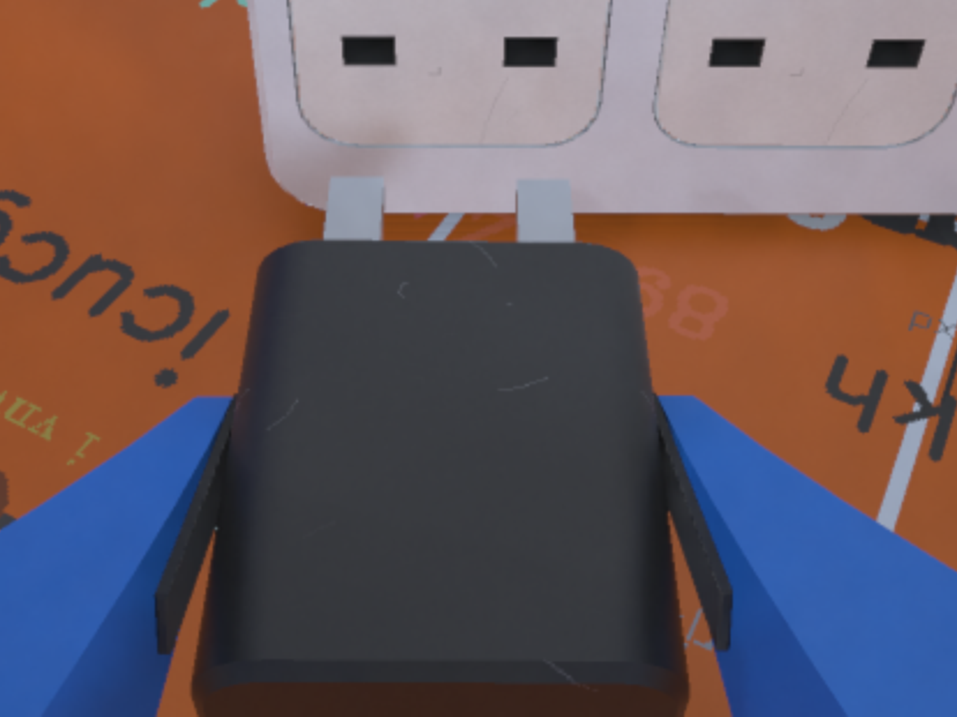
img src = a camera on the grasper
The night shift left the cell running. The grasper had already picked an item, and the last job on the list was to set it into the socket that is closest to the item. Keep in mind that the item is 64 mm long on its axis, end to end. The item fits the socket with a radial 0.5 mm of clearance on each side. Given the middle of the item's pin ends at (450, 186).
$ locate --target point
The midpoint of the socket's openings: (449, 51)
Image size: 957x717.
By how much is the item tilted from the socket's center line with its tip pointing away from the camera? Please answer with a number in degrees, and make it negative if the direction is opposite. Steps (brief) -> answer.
If it were straight, the item would be seen about 42° from end-on
It's seen about 45° from end-on
Its rear end leans 45 - 42 = 3° away from the camera, so its tip points toward the camera
Final answer: -3
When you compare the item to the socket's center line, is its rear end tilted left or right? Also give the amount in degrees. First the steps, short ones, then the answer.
Tip at (450, 186)
50 mm back along its center line: (443, 578)
If it were straight, that would be at (450, 562)
The difference has a component of 7.2 px left
At about 11.07 px/mm, that's 7.2 / 11.07 = 0.7 mm
Its rear end leans asin(0.7 / 50) = 1° that way, so its tip points right
Final answer: 1 deg left
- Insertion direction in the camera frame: [-0.02, -0.66, 0.75]
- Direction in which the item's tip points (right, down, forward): [0.00, -0.70, 0.72]
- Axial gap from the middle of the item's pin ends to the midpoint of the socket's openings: 27.7 mm
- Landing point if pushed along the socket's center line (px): (450, 49)
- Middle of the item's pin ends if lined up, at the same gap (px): (449, 188)
